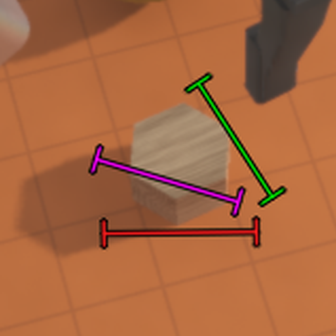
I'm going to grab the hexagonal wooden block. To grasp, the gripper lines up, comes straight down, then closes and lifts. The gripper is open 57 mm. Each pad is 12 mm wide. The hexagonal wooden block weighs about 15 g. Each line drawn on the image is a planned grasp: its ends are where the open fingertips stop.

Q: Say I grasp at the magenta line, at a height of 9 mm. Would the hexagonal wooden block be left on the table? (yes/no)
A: no
